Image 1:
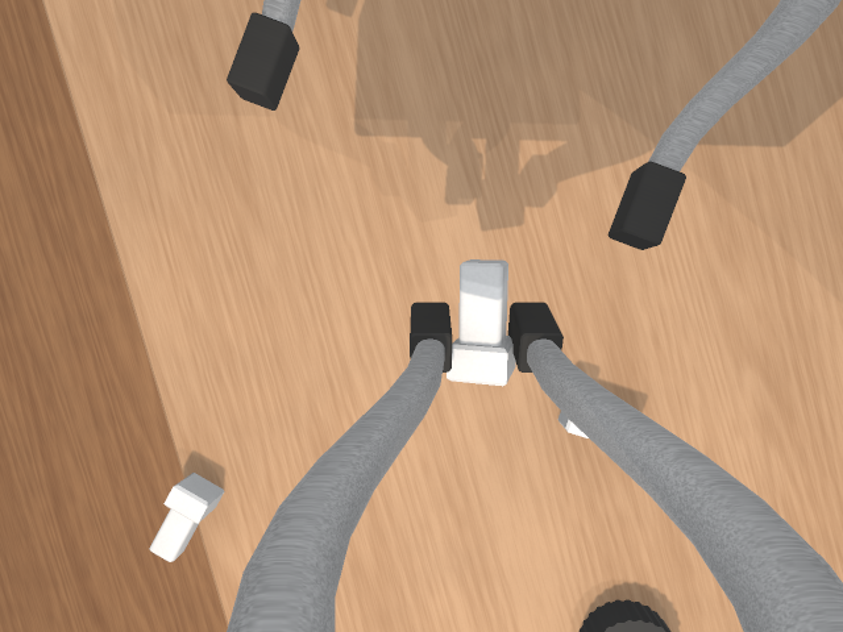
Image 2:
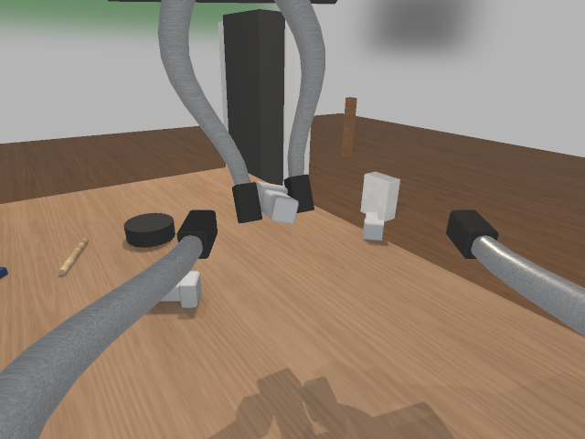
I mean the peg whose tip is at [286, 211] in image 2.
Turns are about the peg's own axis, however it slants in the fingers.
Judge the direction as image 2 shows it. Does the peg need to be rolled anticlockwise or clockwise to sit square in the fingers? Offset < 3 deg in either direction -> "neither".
anticlockwise

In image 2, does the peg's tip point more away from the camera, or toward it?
toward
